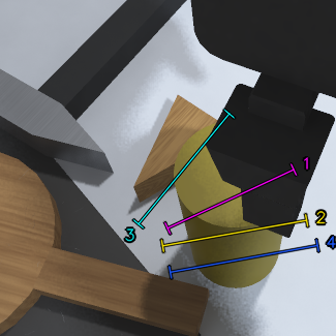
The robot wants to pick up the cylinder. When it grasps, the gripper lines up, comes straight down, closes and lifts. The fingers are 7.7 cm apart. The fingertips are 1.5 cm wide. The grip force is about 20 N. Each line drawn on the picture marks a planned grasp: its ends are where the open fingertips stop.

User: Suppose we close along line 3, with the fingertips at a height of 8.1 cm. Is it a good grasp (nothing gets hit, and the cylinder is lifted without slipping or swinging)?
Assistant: No.
